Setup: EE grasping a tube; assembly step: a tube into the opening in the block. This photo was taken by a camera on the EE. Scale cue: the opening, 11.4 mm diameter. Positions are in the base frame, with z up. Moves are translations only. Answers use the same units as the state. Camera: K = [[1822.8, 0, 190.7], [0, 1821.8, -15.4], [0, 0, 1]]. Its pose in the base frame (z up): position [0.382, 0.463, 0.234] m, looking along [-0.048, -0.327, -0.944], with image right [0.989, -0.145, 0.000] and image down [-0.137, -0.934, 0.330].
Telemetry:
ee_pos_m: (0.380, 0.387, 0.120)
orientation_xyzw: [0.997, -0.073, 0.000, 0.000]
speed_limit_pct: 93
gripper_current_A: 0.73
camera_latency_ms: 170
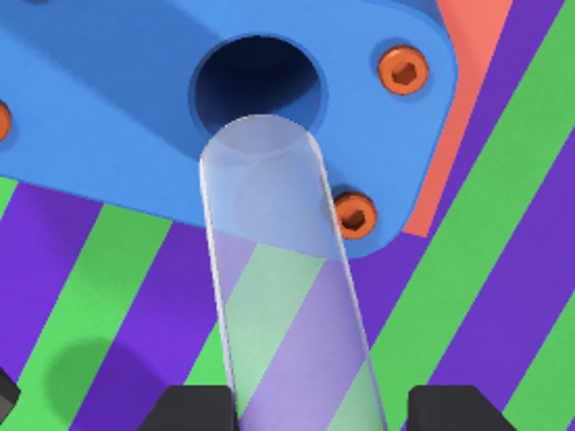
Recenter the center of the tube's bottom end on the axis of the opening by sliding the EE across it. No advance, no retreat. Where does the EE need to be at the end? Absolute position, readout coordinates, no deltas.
(0.381, 0.391, 0.120)

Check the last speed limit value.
93%

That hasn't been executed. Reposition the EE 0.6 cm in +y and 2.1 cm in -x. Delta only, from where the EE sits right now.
(-0.021, 0.006, 0.000)
